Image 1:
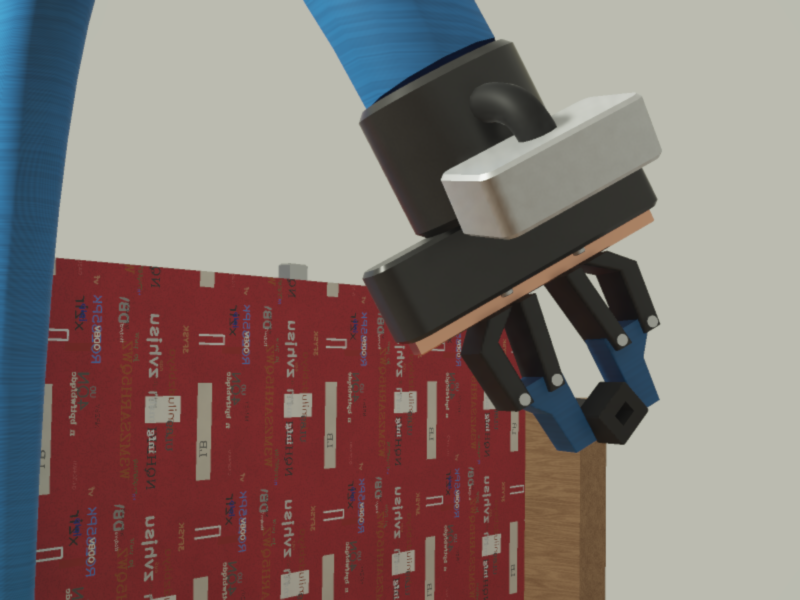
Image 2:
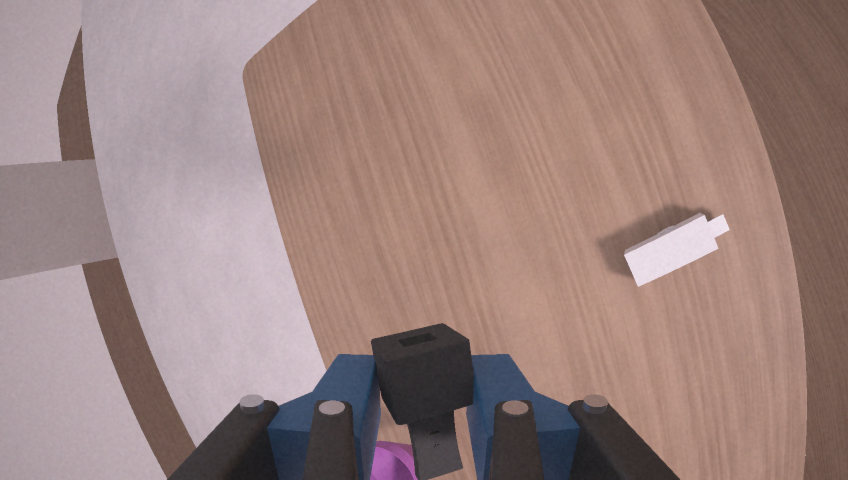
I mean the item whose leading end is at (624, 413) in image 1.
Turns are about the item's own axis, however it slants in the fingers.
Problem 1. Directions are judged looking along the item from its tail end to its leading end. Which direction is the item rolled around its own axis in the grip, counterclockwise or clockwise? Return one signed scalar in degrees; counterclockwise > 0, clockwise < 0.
-17.9
